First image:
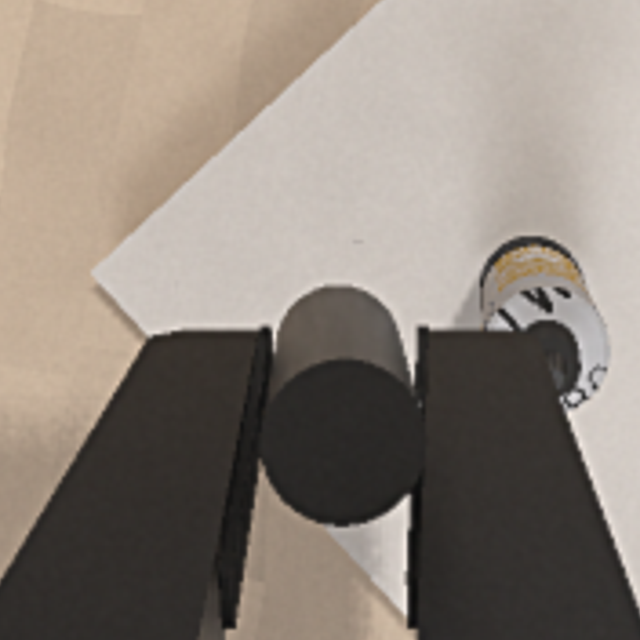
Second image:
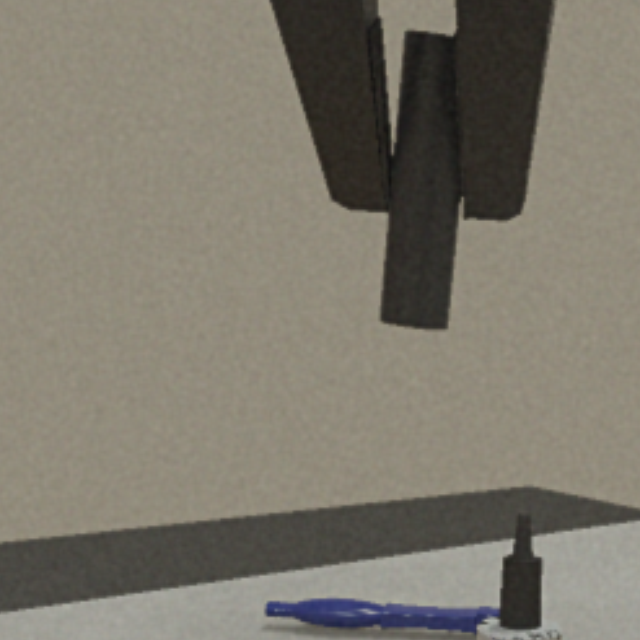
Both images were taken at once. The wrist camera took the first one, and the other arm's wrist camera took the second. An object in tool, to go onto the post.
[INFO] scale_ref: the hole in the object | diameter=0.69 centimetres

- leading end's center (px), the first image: [338, 347]
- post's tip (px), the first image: [553, 379]
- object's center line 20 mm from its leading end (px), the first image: [340, 390]
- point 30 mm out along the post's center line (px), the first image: [569, 443]
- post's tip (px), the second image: [524, 513]
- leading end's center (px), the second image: [413, 326]
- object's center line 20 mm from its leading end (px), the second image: [427, 180]
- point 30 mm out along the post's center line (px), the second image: [532, 296]
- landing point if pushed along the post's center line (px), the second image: [410, 497]
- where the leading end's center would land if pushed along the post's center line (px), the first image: [356, 307]

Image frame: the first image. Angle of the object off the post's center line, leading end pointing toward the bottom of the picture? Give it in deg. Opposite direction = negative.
0

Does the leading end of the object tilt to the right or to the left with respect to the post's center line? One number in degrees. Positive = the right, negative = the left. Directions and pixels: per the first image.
-4

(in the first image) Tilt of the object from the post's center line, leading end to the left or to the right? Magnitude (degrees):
4° left

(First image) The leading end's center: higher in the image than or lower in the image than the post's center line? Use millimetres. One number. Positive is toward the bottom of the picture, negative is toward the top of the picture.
-6.3

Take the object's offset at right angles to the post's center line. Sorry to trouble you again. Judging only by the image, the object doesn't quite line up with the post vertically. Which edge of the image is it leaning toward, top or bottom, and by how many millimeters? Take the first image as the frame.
Top, 6.3 mm
